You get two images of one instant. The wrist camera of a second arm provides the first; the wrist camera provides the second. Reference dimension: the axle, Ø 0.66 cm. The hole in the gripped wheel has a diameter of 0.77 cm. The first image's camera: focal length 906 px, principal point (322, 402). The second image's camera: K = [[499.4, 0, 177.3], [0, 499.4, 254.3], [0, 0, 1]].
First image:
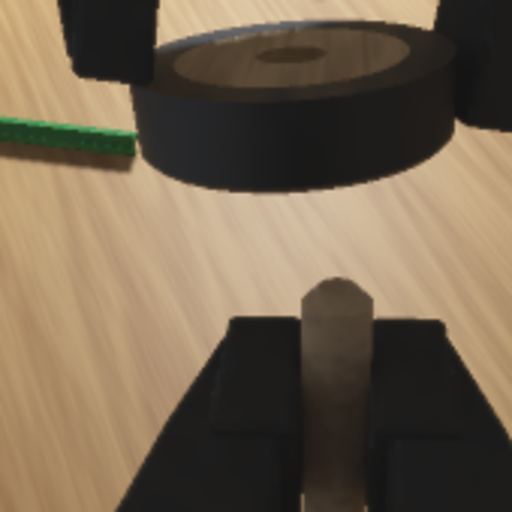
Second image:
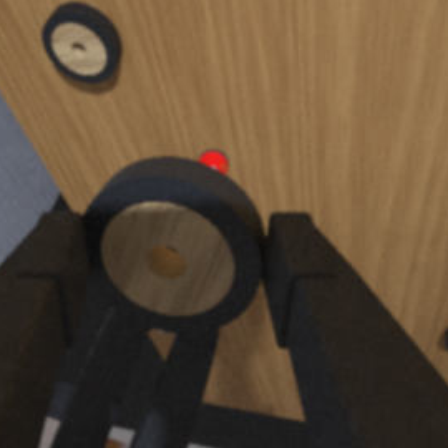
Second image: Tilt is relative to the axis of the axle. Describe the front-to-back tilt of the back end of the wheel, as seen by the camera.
Leaning away from the camera

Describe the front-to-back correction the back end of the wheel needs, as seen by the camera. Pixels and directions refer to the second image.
Leaning toward the camera

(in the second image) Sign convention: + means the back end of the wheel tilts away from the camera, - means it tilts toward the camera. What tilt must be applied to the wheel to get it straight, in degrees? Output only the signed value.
-2

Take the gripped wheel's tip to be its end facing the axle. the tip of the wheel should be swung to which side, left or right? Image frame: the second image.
left

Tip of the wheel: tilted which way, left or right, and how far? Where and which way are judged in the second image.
4° to the right

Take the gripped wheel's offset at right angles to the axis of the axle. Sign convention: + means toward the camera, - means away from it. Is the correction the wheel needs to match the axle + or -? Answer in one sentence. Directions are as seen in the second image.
The correction is -.

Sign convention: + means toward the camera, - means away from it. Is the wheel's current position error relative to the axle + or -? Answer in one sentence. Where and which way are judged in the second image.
The error is +.
